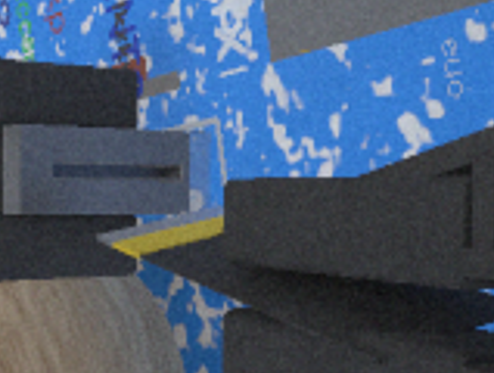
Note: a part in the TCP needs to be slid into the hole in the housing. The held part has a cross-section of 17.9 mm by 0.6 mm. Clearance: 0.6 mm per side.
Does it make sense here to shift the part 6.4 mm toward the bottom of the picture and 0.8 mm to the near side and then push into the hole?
No. That move goes the wrong way. Swing the part's tail end 10° toward the top of the picture, pivoting on its tip. Twist it 12° clockwise, as seen from its tail end. Shift the part 6.4 mm toward the top of the picture and 0.8 mm to the near side. Then push it straight in.

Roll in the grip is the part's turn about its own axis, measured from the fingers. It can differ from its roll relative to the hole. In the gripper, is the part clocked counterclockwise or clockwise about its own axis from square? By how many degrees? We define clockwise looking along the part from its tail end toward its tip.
12° counterclockwise
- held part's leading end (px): x=160, y=222
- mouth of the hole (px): x=120, y=171
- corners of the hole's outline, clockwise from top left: x=54, y=162, x=181, y=165, x=181, y=179, x=54, y=177
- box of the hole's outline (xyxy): [54, 162, 181, 179]
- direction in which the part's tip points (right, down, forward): [-0.52, -0.19, 0.83]
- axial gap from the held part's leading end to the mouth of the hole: 8.7 mm
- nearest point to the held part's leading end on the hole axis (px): x=156, y=170
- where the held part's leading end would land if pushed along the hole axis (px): x=124, y=220
